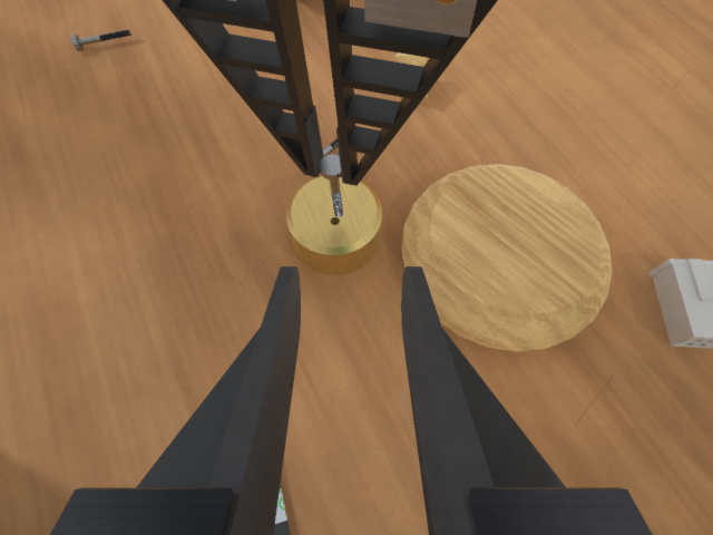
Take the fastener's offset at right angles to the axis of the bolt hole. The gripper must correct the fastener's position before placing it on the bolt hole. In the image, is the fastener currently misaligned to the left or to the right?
To the right
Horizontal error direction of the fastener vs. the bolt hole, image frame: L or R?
R
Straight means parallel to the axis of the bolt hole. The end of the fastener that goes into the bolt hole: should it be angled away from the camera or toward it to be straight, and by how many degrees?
Toward the camera, 2°
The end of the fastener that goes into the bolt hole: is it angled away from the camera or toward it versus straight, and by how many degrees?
Away from the camera, 2°
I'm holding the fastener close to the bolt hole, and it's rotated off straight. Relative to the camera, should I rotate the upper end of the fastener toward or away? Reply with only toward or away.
away
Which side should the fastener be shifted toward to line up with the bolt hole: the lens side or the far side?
the far side
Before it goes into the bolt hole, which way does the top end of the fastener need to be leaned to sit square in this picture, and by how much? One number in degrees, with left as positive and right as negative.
-3°
